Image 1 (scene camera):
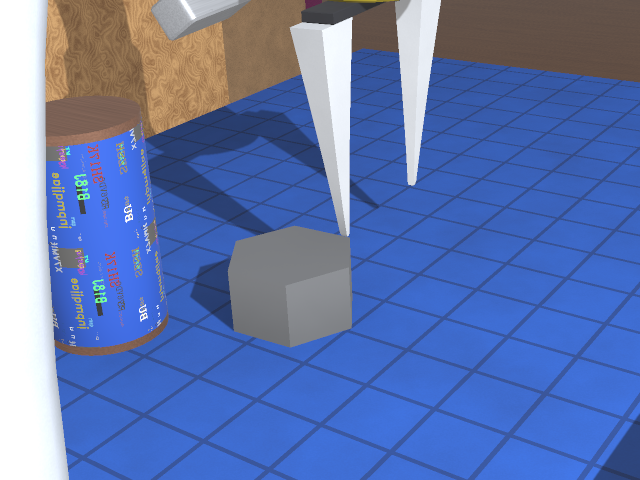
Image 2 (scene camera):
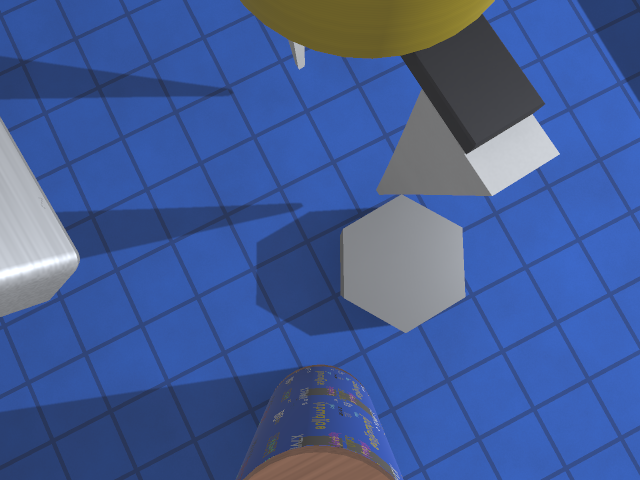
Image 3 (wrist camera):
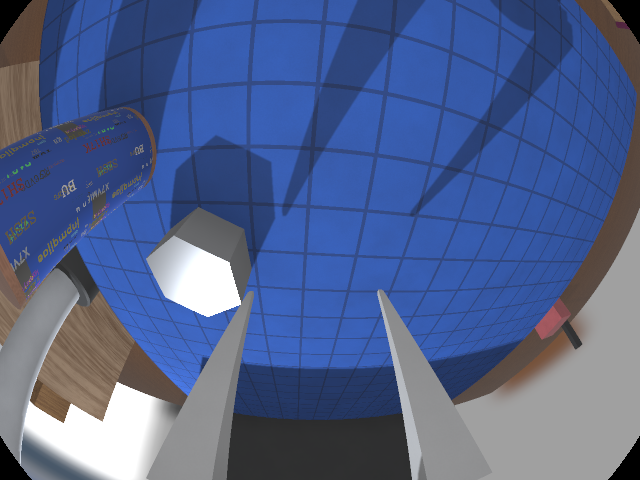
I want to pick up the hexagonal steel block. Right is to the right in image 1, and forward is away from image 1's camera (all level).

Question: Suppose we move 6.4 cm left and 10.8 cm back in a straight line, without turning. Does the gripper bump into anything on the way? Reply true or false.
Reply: true
